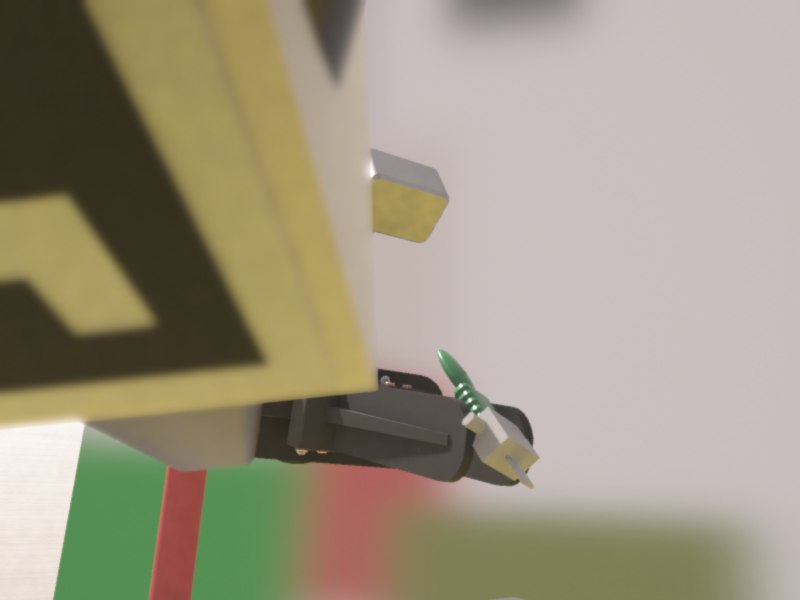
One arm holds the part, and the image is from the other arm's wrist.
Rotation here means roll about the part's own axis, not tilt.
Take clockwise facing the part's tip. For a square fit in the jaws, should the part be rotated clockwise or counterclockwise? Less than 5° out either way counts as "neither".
counterclockwise
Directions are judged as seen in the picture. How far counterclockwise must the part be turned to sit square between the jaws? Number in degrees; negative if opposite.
24
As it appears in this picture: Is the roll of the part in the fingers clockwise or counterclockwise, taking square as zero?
clockwise
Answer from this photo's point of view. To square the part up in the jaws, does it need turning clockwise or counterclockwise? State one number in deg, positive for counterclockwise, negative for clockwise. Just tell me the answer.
24
